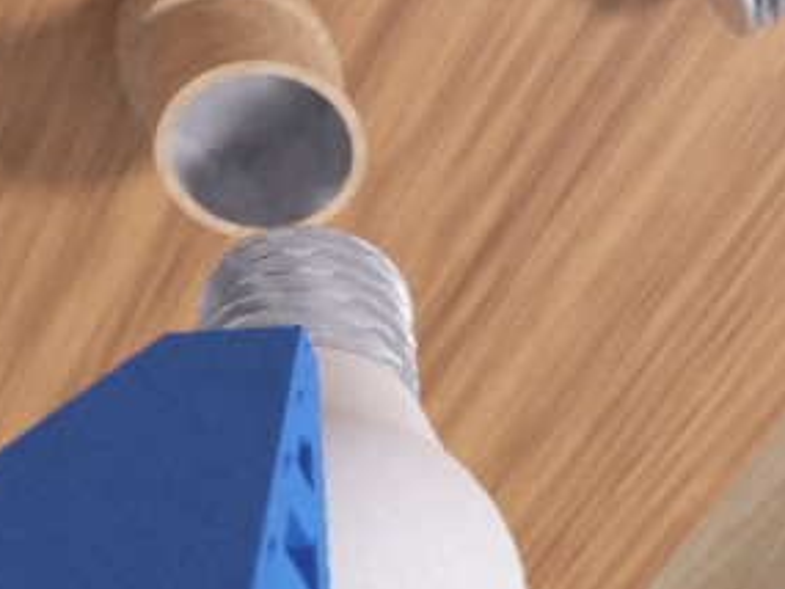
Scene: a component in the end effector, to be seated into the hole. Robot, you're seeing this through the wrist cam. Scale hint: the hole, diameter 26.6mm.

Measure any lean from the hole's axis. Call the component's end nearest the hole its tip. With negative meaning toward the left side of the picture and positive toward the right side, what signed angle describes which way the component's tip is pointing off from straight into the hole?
+12°

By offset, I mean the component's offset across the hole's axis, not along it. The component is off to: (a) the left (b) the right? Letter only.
a
